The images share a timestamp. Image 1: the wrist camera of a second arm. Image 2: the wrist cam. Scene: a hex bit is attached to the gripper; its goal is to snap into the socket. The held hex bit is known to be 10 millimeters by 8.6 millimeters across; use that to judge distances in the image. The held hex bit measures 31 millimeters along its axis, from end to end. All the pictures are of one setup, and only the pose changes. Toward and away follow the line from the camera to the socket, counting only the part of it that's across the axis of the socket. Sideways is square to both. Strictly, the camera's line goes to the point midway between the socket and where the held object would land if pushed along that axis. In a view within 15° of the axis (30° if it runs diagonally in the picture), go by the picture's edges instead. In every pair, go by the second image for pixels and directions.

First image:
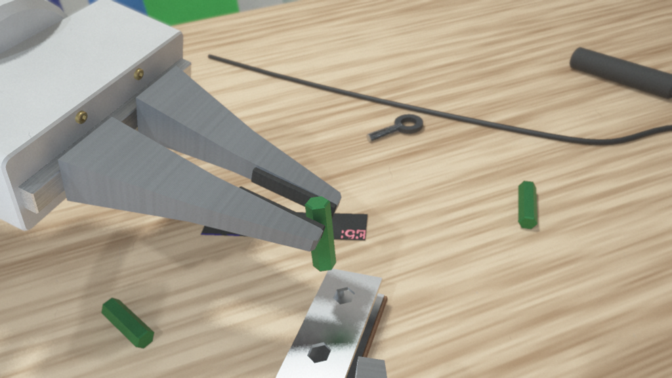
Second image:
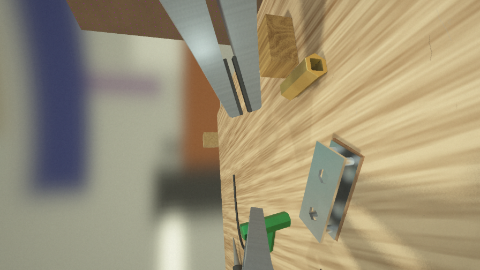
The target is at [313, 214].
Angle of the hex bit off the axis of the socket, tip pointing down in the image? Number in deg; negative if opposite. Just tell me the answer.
-7
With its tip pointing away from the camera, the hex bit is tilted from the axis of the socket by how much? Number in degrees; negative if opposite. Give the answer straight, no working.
-6
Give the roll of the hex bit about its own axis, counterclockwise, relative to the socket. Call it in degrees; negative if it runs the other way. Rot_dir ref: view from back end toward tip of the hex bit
-1
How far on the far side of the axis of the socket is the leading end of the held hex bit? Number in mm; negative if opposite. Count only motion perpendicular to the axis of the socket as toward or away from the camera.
-5.6
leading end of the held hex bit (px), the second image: [287, 218]

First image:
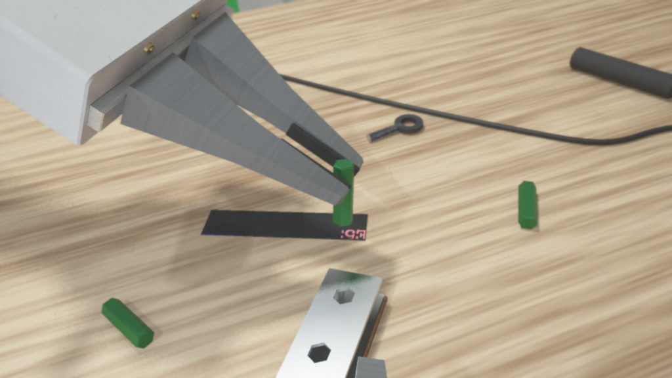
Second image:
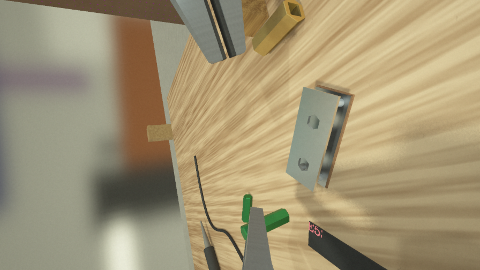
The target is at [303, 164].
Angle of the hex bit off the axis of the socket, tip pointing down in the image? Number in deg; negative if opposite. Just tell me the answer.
-3
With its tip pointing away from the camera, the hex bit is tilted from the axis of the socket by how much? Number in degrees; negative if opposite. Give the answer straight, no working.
-11
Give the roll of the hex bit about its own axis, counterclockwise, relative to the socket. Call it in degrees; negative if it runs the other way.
8
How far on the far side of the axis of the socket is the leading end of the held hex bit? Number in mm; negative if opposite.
14.7
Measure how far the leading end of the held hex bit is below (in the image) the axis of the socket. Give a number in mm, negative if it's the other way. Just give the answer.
26.9
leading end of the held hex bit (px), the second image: [285, 214]

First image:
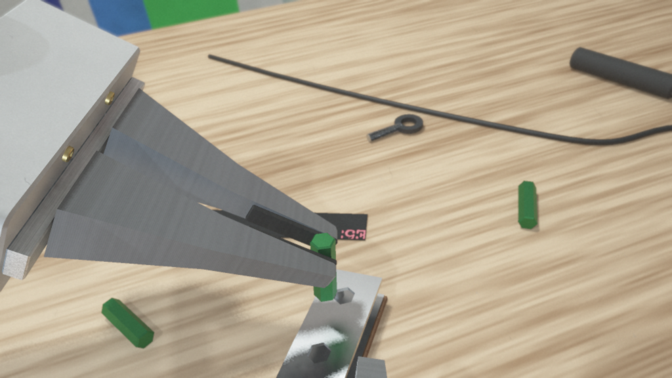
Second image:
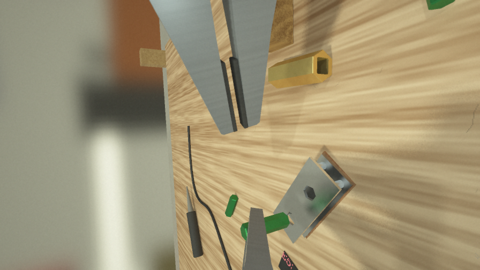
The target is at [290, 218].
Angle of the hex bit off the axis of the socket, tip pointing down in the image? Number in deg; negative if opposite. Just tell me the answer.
5
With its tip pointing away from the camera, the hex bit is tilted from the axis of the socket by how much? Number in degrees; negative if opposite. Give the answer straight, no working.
-5
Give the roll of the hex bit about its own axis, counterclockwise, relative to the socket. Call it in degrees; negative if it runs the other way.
0
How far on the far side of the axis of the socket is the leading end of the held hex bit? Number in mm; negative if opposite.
-10.8
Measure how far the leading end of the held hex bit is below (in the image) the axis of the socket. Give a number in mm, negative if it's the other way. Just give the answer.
-0.5
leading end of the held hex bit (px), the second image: [285, 219]

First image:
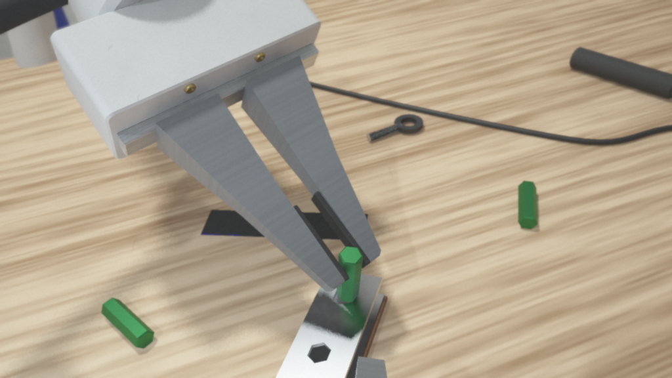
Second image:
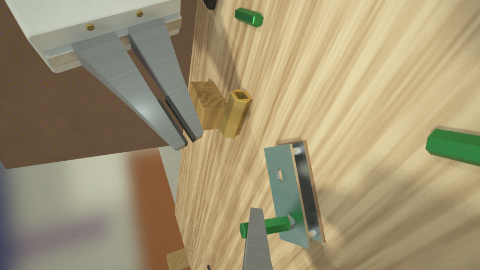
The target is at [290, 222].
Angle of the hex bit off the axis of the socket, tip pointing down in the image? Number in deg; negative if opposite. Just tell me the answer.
11
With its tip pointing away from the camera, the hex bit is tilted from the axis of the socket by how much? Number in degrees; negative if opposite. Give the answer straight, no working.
-9
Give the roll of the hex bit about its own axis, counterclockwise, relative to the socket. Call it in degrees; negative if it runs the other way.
-17
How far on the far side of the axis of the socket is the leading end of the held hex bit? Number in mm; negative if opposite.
1.7
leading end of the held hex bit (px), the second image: [287, 223]

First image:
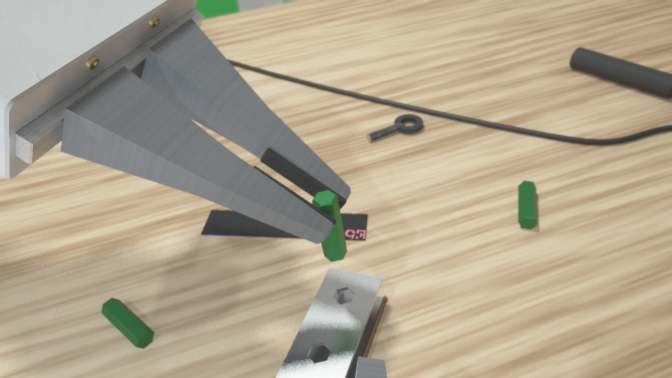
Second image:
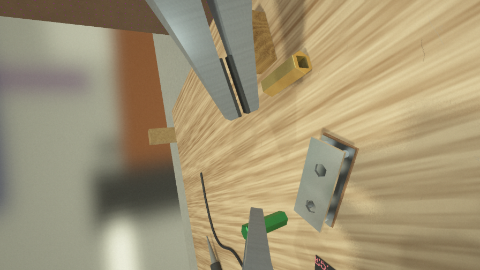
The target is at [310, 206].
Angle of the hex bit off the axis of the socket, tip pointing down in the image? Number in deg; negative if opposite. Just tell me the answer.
0
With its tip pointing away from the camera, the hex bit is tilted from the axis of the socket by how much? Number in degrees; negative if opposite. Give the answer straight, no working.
0
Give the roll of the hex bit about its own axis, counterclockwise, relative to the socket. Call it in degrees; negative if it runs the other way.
0
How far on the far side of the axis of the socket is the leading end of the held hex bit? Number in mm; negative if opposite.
0.0
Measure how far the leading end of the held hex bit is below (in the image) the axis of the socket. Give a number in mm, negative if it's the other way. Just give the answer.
0.0
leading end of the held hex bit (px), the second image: [283, 217]

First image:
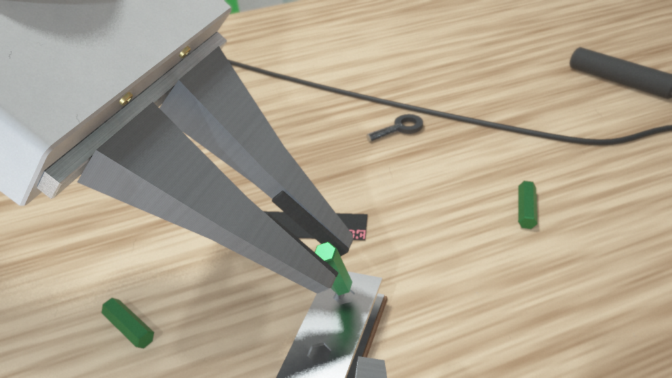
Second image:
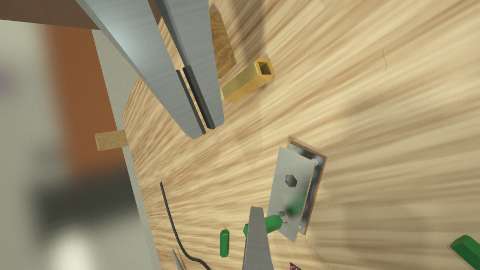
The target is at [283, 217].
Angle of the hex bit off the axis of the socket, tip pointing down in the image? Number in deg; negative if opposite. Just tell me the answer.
8
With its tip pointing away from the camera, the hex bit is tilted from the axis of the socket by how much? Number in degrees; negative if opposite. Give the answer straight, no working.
14
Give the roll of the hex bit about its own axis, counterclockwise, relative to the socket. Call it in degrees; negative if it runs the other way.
0
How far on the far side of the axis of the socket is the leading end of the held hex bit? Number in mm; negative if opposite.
0.0
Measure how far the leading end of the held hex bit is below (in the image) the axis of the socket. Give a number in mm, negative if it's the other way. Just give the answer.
0.0
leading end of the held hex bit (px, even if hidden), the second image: [277, 221]
